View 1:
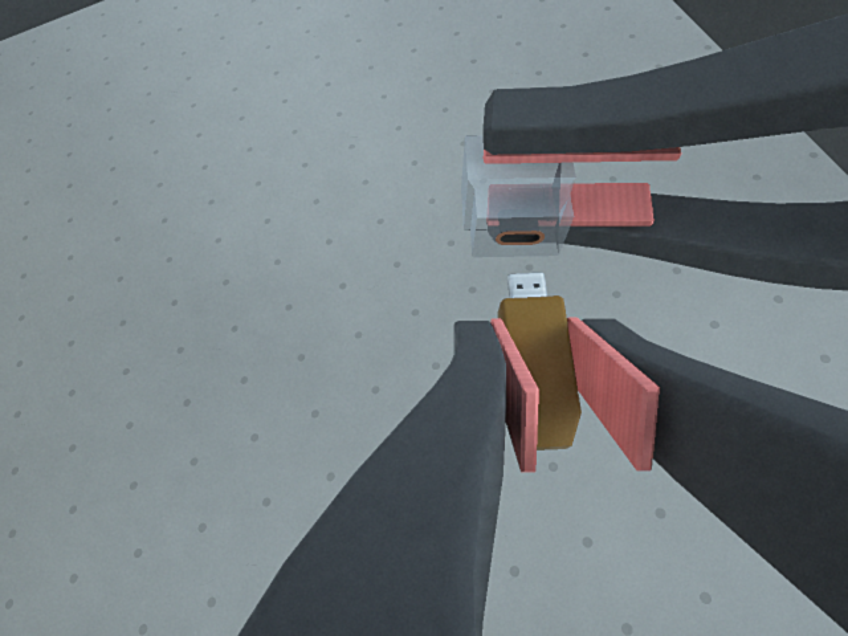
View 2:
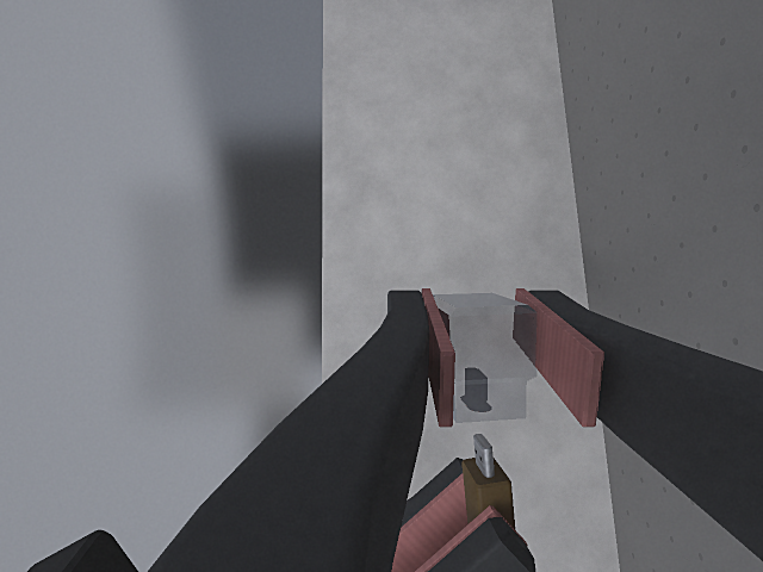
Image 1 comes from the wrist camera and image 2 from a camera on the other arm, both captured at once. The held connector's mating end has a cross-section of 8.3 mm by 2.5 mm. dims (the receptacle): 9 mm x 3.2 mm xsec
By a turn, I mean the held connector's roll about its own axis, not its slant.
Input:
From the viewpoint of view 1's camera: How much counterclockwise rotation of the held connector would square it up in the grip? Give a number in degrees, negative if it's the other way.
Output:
0
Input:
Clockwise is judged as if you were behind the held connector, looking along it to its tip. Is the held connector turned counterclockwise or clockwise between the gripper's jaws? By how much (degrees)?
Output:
0°
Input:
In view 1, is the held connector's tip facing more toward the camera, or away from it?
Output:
Away
